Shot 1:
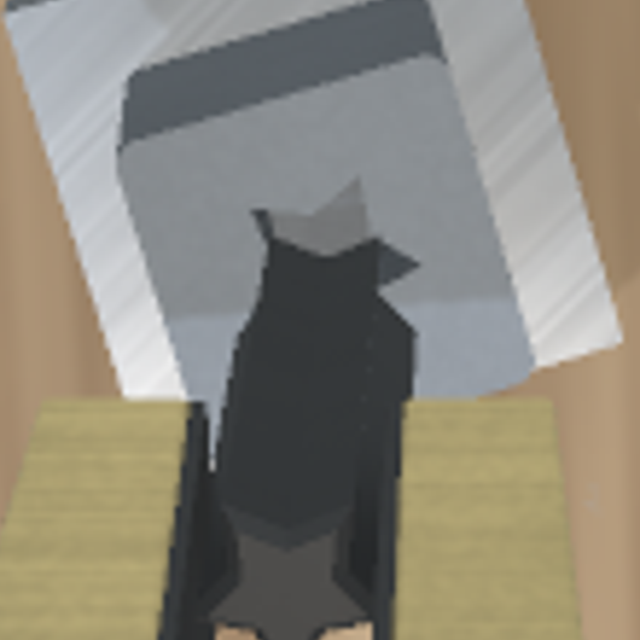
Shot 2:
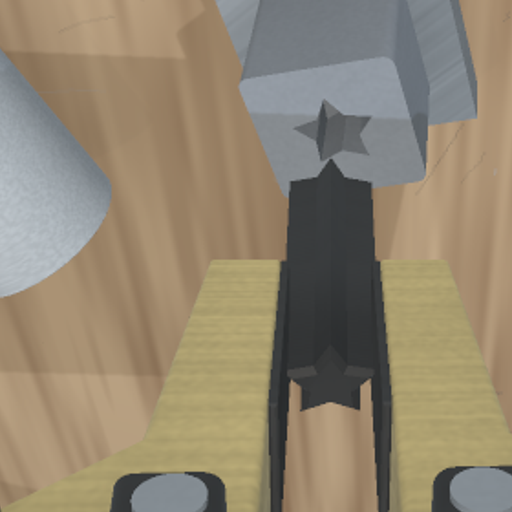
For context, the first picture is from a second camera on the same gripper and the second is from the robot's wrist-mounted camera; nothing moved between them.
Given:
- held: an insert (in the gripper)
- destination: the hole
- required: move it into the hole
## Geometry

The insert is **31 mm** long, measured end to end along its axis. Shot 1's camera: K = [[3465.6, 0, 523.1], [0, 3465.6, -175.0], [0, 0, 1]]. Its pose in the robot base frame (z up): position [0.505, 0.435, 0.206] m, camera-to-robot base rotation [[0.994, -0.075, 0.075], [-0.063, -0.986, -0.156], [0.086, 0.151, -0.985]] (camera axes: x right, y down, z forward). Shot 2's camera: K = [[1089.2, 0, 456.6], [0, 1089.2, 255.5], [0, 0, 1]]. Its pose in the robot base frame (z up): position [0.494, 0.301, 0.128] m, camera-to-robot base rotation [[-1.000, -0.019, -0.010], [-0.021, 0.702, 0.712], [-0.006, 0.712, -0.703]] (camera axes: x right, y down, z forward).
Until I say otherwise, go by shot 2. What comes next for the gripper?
Swing the insert's rear end 4 deg left and 7 deg away from the camera, pivoting on its leading end. Roll it 16 deg counterclockwise, as seen from its rear end. Move the insert 0.7 mm toward the camera. Then guide it straight in.
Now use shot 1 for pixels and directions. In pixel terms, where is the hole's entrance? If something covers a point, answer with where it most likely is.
[327, 264]
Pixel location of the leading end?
[327, 301]
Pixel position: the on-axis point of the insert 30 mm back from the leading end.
[289, 581]
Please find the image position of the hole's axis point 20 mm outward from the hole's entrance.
[339, 379]
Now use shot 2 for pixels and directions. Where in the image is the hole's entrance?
[335, 132]
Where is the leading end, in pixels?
[330, 189]
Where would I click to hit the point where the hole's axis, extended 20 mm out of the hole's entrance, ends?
[319, 251]
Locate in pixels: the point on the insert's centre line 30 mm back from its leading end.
[330, 378]
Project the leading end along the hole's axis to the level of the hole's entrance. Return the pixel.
[337, 137]
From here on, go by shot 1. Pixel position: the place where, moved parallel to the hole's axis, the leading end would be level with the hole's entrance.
[322, 251]
